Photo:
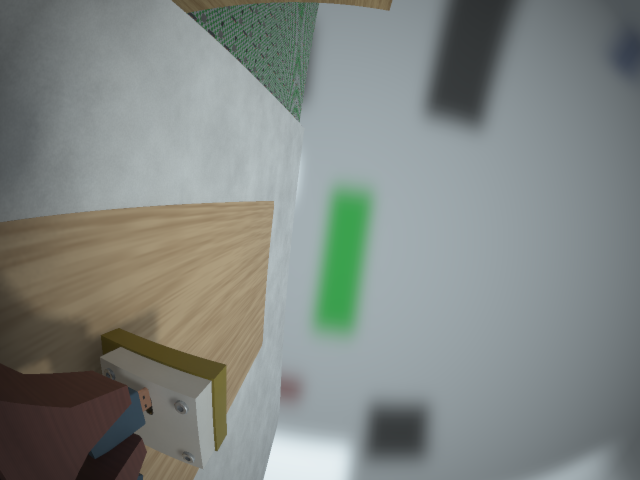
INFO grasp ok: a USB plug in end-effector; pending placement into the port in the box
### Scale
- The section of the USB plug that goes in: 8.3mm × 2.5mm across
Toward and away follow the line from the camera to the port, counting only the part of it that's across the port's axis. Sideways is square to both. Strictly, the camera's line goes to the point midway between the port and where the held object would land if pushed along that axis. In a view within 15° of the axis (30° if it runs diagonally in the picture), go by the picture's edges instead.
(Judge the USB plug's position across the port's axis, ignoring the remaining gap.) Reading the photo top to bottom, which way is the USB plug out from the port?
Toward the top
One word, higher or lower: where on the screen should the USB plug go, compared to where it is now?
lower
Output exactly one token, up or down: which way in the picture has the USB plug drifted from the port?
up
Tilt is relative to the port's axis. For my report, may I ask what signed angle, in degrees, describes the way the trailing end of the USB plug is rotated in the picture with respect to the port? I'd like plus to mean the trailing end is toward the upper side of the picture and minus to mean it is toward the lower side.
+5°
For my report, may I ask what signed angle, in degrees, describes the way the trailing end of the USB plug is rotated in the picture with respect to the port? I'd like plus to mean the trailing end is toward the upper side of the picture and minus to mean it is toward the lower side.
+5°
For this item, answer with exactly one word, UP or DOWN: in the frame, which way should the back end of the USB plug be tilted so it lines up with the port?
DOWN
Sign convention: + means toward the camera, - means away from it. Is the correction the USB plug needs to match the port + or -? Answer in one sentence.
The correction is -.
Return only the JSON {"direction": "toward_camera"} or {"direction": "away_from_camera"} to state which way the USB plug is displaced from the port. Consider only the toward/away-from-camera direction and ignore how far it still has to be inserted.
{"direction": "toward_camera"}
